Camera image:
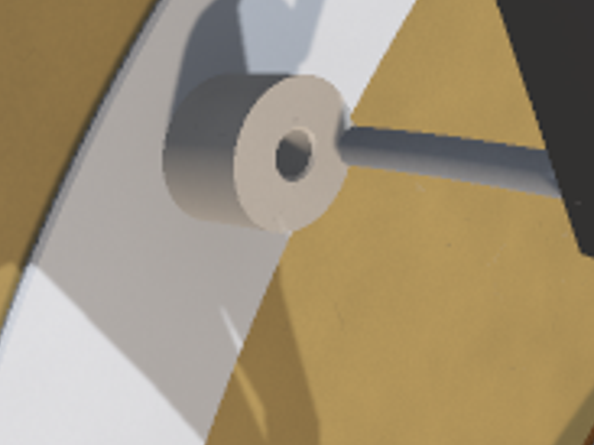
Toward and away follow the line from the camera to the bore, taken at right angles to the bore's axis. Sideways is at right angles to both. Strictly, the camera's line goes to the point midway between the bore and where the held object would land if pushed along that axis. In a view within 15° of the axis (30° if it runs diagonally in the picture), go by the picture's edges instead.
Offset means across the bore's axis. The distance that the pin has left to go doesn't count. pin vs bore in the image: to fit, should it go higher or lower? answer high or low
low
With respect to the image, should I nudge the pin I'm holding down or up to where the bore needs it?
down
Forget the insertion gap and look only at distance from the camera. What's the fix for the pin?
Move it toward the camera.
